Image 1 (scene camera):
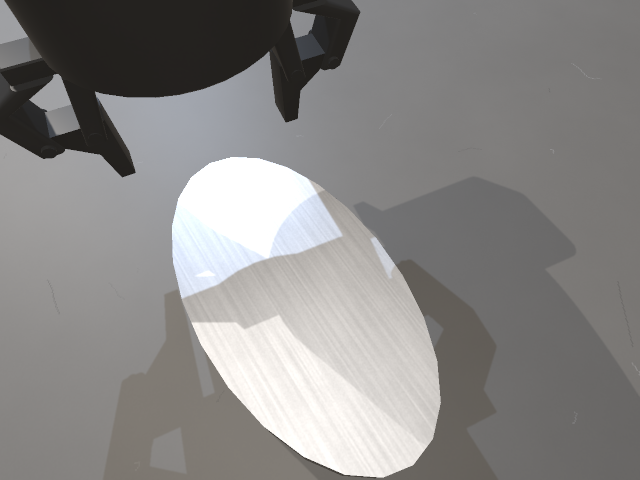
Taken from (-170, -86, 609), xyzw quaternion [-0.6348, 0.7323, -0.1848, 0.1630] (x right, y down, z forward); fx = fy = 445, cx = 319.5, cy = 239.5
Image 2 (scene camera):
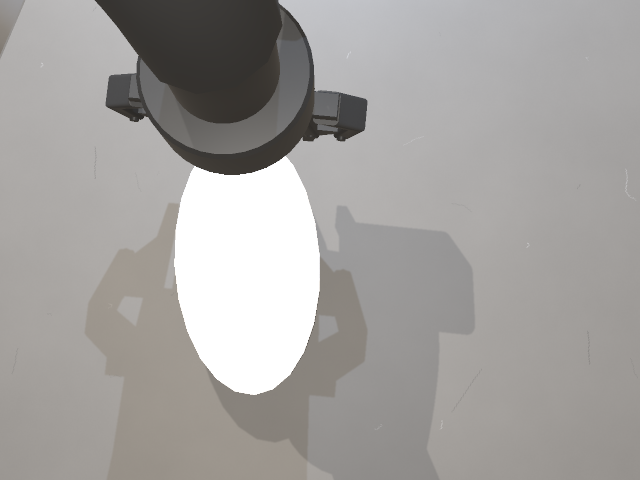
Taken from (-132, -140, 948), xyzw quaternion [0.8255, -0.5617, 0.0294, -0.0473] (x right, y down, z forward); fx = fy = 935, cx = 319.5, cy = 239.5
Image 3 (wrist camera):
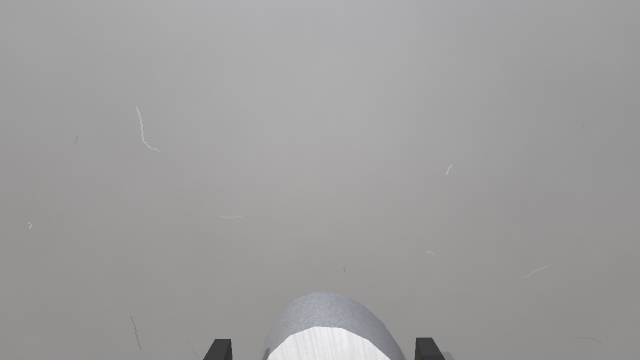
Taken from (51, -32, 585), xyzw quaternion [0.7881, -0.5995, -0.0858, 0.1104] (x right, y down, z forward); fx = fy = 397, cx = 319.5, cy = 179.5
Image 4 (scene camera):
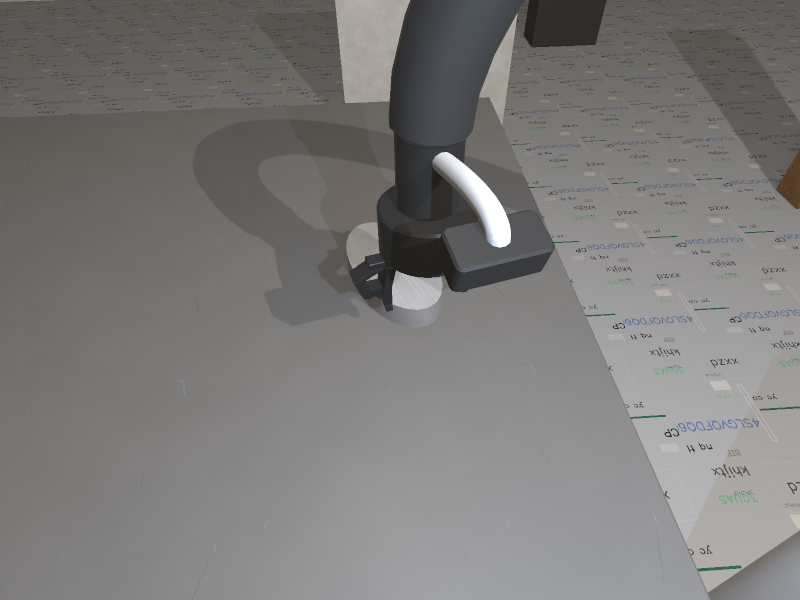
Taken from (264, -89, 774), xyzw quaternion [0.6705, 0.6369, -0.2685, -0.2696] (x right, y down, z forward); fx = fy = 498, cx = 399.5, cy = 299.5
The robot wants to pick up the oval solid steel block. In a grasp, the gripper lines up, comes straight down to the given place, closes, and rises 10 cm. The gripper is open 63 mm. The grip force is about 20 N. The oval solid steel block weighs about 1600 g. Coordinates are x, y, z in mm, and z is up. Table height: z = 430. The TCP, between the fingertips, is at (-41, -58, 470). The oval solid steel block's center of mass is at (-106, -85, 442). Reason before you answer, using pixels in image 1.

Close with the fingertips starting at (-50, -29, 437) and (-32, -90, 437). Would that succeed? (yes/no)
Open fingertips: (161, 206) and (287, 161)
Their height above the table: 7 mm
Way in: clear.
The fingers overlap it by 17 mm from their tips.
They meet a corner or a slope.
That's too steep for friction to hold.
Answer: no
